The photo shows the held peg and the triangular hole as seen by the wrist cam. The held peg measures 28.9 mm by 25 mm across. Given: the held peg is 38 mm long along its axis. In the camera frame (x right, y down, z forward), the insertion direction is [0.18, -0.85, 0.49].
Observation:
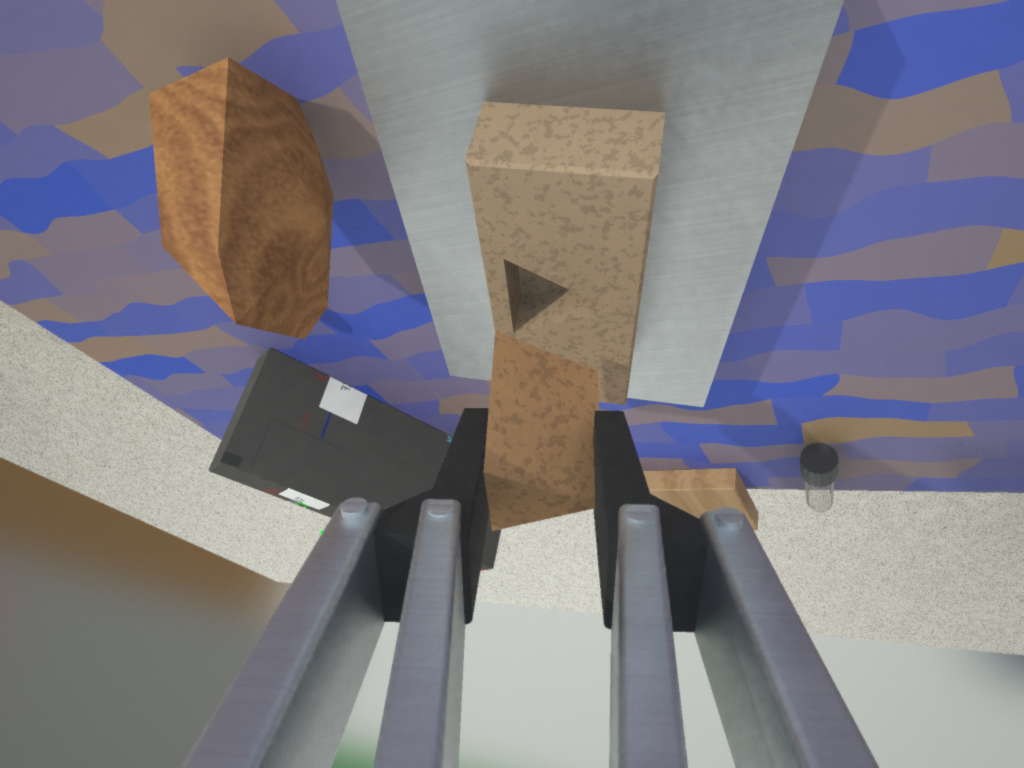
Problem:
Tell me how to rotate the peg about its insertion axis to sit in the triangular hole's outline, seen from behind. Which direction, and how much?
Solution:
Counterclockwise, 2 degrees
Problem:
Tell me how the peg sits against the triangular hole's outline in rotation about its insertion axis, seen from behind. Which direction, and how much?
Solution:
Clockwise, 2 degrees
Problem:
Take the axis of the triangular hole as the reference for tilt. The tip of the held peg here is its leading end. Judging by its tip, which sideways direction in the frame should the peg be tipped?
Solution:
Right
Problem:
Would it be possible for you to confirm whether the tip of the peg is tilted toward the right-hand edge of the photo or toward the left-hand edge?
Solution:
It is tilted toward the left-hand edge.
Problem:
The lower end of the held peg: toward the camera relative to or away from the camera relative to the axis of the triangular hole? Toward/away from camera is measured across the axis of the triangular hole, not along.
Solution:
away
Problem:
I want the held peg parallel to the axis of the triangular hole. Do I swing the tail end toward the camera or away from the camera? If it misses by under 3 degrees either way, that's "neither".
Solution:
away
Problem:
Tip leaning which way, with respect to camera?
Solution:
Away from the camera.
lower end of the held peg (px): (531, 369)
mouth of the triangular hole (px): (542, 302)
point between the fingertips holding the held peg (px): (542, 446)
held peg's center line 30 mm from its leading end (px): (527, 474)
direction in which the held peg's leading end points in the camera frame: [0.04, -0.81, 0.59]
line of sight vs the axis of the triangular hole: 53 degrees
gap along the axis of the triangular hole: 17 mm
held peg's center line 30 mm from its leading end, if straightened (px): (508, 478)
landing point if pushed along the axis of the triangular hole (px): (542, 314)
